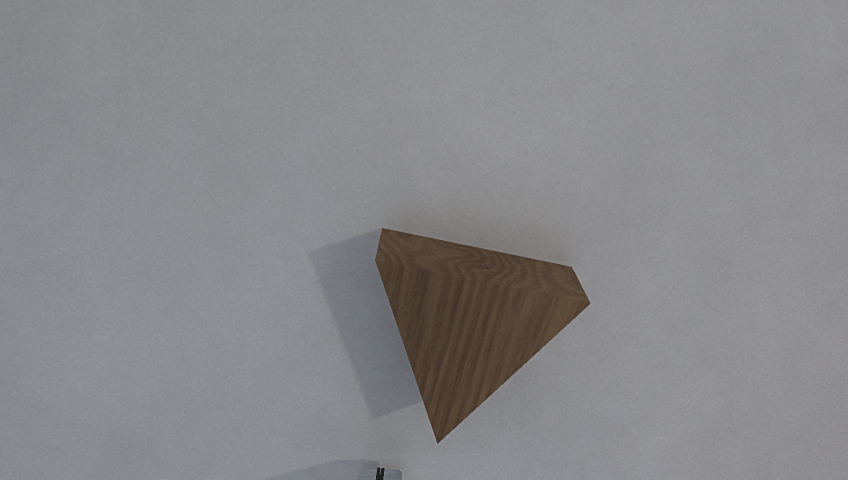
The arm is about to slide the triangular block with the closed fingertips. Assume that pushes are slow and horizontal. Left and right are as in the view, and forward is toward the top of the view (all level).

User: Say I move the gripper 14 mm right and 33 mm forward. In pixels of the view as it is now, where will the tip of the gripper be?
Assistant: (434, 378)

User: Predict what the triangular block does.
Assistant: It slides, and turns counterclockwise by about 20° (seen from above).
